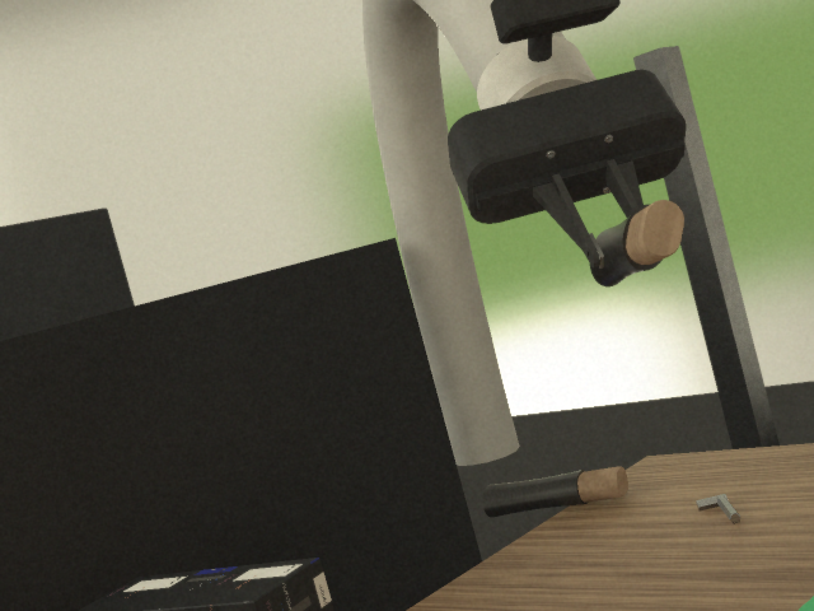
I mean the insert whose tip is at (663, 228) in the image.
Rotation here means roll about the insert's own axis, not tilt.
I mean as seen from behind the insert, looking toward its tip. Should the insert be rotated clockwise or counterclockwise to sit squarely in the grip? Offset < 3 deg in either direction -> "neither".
clockwise

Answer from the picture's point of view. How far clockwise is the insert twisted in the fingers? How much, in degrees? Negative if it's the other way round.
+27

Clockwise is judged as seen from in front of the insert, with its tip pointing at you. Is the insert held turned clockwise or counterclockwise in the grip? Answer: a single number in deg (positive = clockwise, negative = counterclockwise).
+27
